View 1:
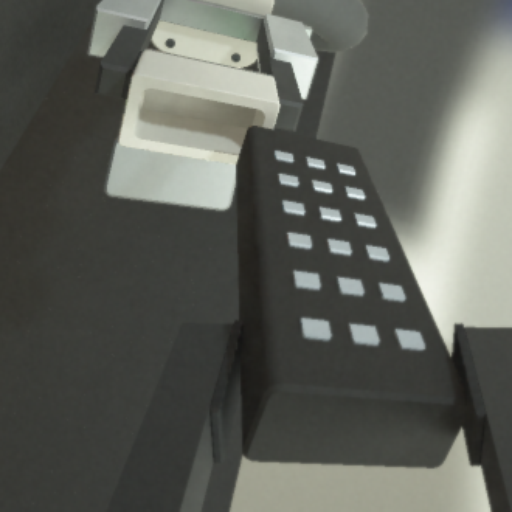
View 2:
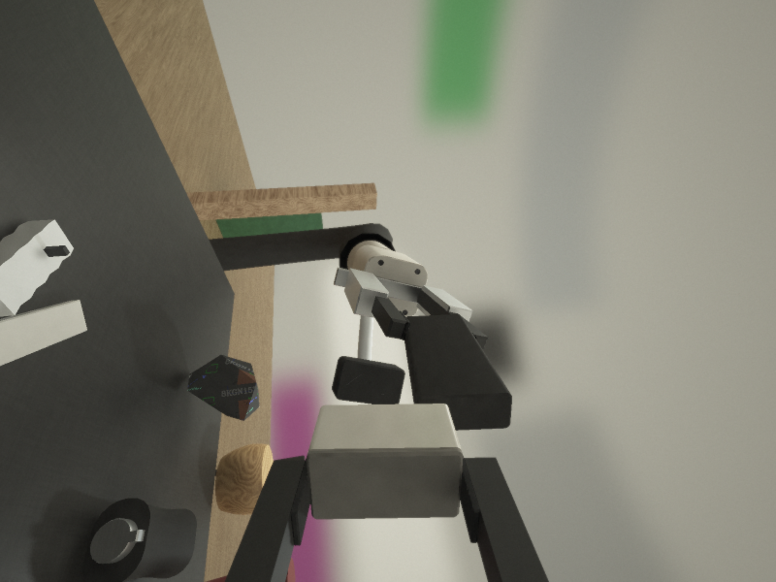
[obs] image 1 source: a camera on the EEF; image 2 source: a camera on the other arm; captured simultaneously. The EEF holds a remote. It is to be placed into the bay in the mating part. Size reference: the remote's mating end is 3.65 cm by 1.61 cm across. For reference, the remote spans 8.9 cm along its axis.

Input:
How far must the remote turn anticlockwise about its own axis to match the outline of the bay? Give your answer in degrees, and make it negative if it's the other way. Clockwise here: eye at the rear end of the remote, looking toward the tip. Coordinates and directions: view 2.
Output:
+2

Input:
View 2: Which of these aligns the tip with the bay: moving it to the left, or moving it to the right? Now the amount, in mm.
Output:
Left, 30 mm

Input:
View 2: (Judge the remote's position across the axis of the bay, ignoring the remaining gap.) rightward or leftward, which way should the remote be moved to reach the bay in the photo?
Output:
leftward

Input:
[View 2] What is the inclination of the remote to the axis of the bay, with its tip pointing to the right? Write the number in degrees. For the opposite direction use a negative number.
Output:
0

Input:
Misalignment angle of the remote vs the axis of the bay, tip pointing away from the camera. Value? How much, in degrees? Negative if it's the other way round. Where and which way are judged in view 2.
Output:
0

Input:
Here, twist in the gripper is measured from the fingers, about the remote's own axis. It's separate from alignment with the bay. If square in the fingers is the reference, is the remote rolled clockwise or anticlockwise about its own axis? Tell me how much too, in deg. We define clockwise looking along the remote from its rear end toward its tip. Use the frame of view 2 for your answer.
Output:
Clockwise, 19 deg

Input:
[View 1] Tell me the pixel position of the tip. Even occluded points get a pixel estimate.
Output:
(299, 158)

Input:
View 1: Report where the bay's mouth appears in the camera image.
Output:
(200, 124)

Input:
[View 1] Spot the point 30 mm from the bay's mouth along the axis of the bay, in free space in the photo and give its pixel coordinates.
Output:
(195, 175)

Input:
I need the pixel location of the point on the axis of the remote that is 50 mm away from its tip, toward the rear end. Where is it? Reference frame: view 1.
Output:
(324, 268)

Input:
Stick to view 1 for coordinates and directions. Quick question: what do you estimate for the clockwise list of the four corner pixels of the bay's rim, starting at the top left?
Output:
(142, 86), (267, 111), (253, 158), (131, 137)

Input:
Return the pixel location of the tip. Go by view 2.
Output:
(464, 413)

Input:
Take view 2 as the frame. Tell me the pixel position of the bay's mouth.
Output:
(384, 433)

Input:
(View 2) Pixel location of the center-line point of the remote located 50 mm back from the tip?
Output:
(442, 354)

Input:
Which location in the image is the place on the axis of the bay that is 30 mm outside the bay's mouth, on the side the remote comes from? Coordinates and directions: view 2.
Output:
(384, 387)

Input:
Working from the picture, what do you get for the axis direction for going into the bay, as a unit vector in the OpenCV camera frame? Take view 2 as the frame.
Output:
[0.01, 0.29, -0.96]

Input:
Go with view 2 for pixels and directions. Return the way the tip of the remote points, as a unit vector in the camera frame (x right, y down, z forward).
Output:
[0.01, 0.29, -0.96]

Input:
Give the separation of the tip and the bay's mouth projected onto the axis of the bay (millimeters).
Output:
9 mm

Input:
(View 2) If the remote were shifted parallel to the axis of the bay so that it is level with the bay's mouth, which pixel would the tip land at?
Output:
(470, 429)

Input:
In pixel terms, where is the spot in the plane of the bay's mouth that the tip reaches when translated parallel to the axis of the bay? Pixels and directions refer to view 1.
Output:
(295, 144)

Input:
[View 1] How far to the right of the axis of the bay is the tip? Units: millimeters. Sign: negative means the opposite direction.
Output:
+29
